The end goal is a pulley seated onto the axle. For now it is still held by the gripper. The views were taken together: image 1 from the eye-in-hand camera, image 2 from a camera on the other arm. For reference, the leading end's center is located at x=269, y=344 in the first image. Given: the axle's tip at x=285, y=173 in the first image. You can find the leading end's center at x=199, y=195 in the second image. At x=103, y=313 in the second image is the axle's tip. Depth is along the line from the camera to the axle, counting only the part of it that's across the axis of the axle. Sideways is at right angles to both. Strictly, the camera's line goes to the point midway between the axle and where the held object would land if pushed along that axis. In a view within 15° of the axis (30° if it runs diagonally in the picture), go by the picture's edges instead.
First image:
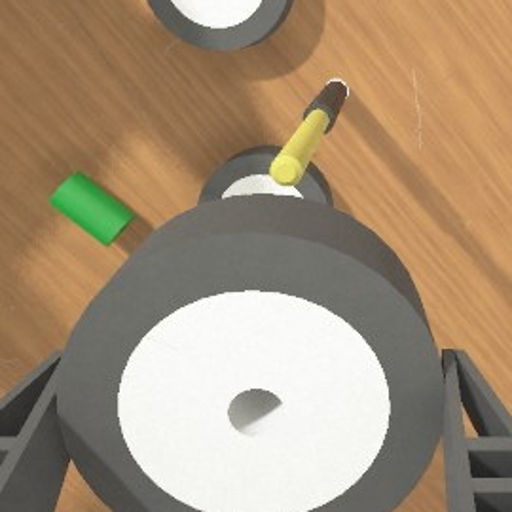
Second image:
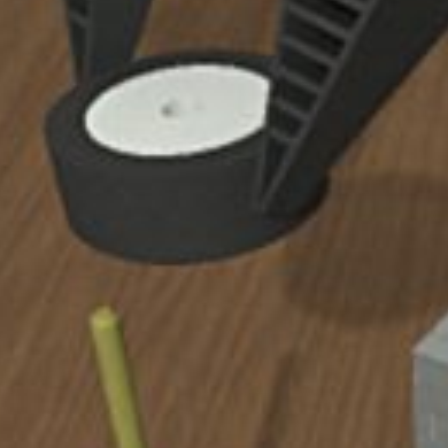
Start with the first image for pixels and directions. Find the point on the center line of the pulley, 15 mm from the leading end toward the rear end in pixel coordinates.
x=260, y=395

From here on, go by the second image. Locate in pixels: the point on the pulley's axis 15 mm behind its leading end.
x=186, y=128

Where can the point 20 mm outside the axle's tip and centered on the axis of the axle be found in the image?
x=86, y=231

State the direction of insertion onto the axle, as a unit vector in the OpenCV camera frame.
[-0.01, 0.74, 0.67]

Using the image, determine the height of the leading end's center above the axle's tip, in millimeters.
17 mm

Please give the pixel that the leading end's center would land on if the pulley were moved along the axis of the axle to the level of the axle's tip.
x=209, y=263

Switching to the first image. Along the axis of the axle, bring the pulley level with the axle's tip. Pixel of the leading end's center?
x=284, y=300

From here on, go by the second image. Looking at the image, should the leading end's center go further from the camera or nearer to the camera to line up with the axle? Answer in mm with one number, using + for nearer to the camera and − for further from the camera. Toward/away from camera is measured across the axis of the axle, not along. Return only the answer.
+12

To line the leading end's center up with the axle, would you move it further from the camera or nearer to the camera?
nearer

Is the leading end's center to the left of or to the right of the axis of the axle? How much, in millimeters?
right, 23 mm

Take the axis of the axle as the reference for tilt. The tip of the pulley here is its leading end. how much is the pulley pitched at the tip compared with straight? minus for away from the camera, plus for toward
+4°

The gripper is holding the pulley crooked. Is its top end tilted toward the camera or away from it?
away
